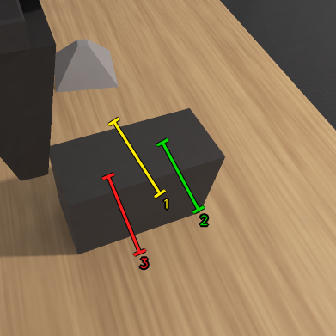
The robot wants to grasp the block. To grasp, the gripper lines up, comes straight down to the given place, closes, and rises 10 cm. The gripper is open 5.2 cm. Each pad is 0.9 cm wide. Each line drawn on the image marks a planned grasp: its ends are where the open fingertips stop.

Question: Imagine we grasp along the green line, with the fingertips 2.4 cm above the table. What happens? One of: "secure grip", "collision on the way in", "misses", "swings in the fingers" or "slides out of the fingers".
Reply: secure grip
